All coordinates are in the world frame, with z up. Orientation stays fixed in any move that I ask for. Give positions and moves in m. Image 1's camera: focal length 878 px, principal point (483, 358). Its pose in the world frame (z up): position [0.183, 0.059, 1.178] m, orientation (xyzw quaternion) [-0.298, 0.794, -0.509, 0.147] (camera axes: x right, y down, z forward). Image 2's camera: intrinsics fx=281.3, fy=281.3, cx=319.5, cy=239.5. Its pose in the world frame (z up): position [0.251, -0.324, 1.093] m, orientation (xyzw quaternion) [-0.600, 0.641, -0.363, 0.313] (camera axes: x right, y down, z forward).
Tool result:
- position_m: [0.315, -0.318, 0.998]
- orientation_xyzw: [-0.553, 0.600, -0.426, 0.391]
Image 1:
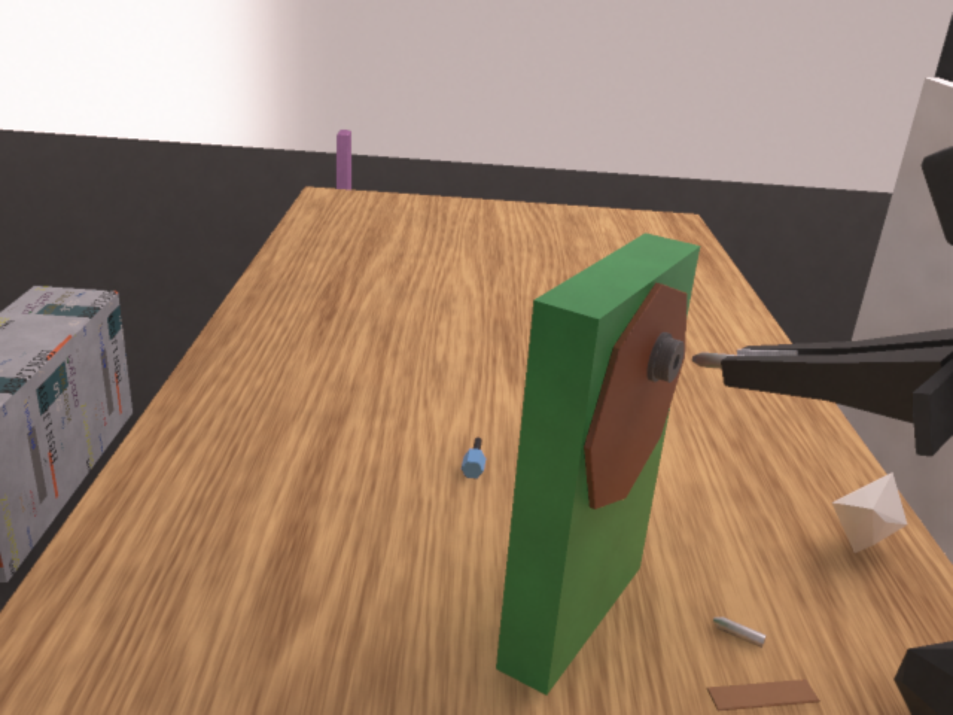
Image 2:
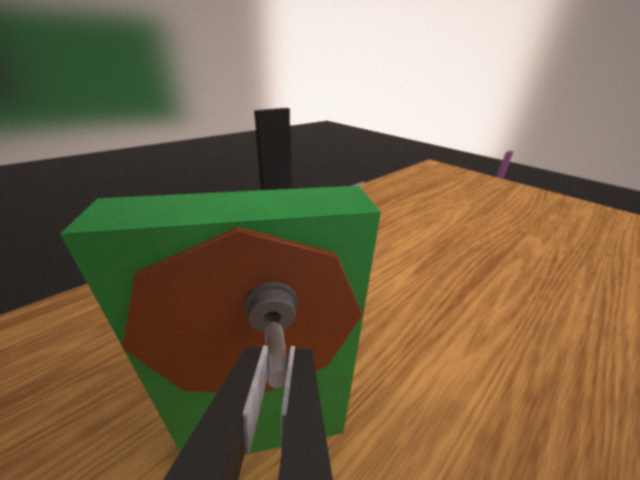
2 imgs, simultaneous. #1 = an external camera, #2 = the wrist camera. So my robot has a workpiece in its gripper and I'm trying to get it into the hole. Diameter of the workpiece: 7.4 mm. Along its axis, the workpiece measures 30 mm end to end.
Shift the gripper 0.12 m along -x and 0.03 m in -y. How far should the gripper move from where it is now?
[-0.120, -0.030, 0.000]

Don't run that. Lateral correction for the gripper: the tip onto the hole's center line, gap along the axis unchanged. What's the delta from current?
[0.000, 0.000, -0.004]
